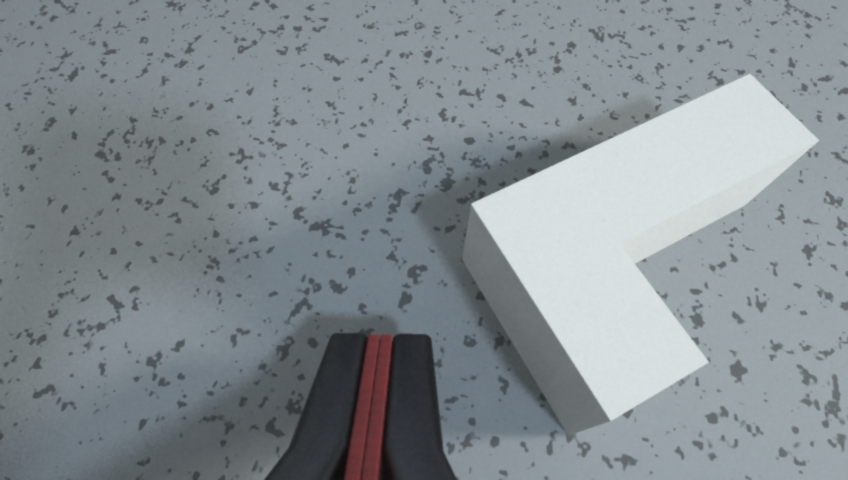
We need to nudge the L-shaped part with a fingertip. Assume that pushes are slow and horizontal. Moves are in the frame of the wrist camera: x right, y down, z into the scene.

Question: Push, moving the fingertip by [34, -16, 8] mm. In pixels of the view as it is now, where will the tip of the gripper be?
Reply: [527, 285]

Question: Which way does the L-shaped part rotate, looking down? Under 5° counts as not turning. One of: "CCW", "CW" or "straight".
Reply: straight
